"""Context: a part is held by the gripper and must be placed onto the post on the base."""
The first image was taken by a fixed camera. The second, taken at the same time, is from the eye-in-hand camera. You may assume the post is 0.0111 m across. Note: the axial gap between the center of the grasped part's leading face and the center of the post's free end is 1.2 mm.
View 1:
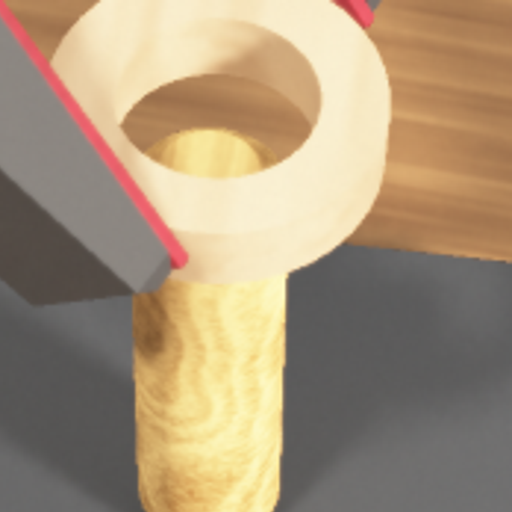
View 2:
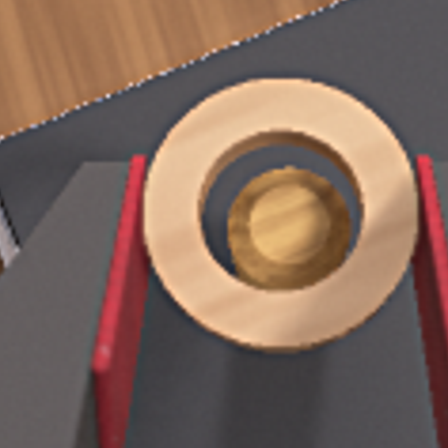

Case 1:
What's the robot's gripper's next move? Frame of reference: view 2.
It's lined up and straight, so push it straight on.
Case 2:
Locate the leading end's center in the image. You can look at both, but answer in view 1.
(215, 152)
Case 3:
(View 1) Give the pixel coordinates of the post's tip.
(208, 170)
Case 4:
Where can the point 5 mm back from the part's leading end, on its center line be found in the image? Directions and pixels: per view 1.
(217, 102)
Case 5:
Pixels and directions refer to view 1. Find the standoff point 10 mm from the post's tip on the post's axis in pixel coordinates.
(208, 69)
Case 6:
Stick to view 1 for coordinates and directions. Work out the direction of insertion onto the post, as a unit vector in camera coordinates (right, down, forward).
[0.02, 0.51, 0.86]
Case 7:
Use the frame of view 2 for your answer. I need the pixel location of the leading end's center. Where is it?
(281, 221)
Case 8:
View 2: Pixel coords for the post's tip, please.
(289, 225)
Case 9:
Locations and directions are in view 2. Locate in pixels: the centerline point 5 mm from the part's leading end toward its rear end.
(280, 211)
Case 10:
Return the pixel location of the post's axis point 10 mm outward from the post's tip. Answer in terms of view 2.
(290, 206)
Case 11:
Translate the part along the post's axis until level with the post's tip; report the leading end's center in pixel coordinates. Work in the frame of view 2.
(281, 223)
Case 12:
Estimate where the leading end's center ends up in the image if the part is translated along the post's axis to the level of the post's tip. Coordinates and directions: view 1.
(215, 164)
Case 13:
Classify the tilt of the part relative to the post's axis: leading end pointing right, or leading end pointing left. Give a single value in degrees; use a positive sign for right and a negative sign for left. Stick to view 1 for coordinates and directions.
-1
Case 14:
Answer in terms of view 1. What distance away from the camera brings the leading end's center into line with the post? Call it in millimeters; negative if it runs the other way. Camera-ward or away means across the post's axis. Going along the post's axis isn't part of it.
-0.6
